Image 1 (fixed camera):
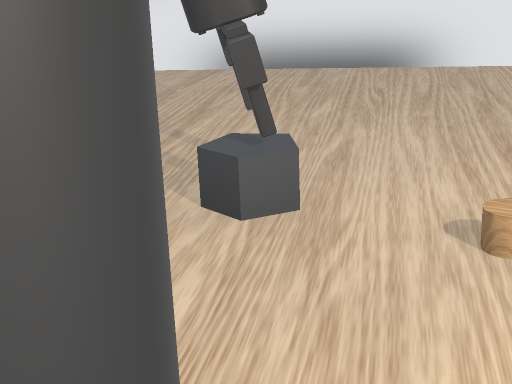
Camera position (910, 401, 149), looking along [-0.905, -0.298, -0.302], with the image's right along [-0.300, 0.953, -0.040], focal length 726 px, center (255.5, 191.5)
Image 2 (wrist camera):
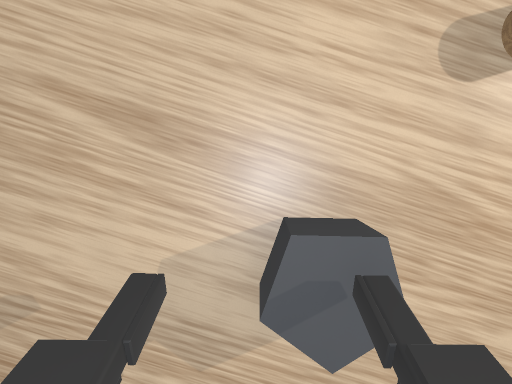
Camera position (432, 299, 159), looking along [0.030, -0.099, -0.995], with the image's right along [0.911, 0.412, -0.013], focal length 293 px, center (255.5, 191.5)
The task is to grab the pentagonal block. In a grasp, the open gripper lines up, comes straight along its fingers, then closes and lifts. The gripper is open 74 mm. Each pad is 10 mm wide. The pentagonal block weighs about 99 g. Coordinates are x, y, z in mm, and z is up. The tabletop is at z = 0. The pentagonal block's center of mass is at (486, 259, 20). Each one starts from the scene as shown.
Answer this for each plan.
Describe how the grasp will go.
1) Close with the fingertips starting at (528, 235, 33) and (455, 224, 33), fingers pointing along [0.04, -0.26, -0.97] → It slips out as the fingers close.
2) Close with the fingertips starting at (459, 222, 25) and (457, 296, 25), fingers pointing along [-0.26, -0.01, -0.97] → It's held firmly, and lifts cleanly.
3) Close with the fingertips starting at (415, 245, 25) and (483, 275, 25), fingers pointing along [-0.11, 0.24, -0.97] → A finger hits the pentagonal block on the way in.
